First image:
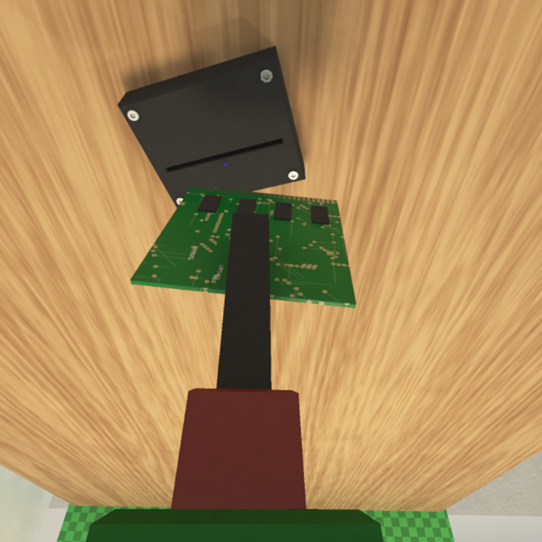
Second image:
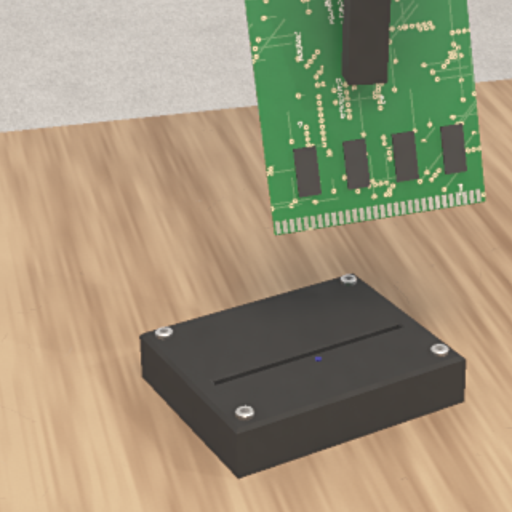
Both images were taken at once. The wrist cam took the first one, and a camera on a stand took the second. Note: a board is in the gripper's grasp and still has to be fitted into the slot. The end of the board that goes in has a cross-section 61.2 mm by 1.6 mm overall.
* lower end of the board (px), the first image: (264, 194)
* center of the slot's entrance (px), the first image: (222, 156)
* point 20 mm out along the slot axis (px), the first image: (217, 178)
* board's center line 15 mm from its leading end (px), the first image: (261, 209)
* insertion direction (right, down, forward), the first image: [0.01, -0.73, 0.68]
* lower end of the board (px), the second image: (380, 218)
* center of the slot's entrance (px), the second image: (310, 352)
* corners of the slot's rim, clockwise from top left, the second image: (213, 379), (397, 323), (401, 326), (217, 383)
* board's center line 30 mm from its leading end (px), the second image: (369, 114)
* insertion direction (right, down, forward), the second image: [0.01, 0.90, 0.44]
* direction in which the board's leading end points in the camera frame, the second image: [0.12, 0.96, 0.25]
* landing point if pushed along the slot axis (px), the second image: (379, 335)
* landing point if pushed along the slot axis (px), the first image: (266, 148)
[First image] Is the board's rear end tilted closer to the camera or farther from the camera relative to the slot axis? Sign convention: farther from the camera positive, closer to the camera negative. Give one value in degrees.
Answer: -12
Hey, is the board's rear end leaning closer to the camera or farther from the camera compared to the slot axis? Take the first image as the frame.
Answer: closer
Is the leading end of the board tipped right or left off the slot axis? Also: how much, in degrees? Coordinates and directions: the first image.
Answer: right, 5°
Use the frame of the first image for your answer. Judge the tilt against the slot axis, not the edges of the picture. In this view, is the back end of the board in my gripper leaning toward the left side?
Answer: Yes
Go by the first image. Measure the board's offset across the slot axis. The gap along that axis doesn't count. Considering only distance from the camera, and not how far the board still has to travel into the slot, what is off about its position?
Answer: It is too close to the camera
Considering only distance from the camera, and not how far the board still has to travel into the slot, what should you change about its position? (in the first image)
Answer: Move it farther from the camera
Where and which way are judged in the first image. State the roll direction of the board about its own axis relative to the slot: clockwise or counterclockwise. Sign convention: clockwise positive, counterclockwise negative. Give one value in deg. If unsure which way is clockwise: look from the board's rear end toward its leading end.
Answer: 20
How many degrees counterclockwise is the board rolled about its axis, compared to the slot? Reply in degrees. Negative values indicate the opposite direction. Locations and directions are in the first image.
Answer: -20
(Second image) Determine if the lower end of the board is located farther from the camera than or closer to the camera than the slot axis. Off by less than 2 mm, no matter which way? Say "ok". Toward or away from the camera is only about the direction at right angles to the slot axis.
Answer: farther
